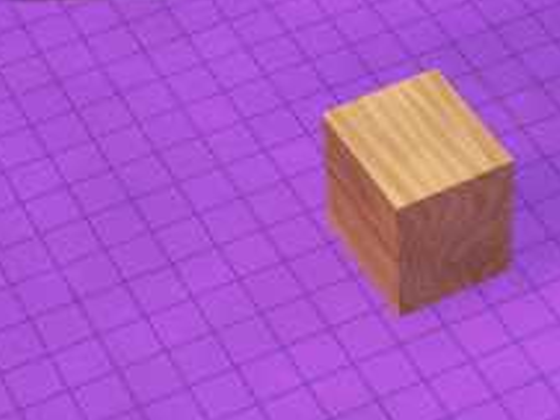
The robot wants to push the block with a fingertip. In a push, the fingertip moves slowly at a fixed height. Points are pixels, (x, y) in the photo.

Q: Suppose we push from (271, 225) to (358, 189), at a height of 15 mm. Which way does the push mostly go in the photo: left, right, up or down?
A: right

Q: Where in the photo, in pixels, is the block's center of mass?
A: (417, 192)

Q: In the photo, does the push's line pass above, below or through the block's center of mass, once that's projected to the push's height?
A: Above it

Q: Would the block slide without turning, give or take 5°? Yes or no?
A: No
